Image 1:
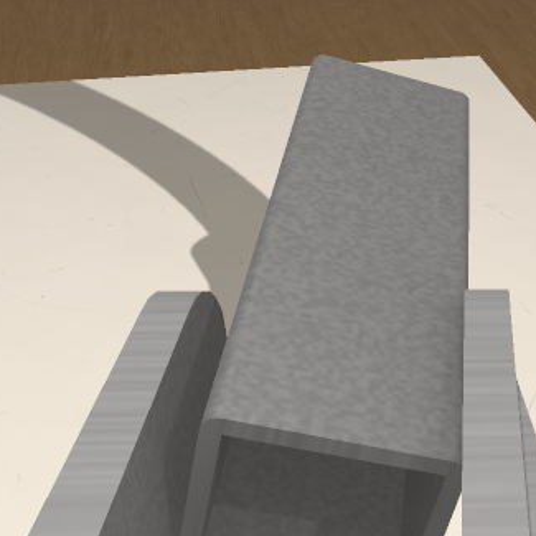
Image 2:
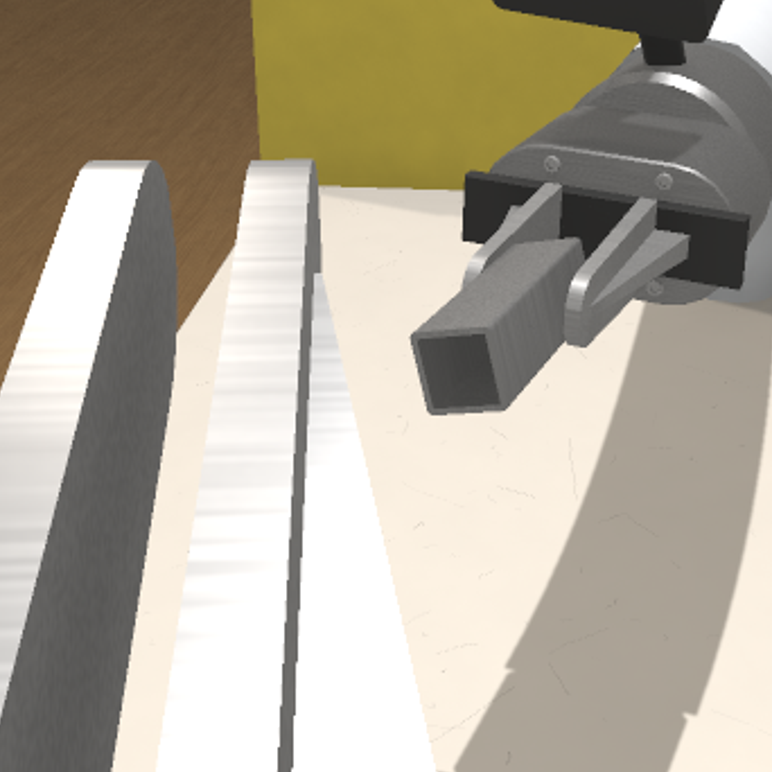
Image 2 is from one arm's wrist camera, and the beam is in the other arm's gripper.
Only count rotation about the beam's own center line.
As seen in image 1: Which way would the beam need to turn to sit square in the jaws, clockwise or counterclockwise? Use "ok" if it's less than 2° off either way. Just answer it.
Counterclockwise
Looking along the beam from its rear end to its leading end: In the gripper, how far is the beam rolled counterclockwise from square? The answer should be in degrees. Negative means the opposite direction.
-16
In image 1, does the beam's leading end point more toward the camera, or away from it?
Away
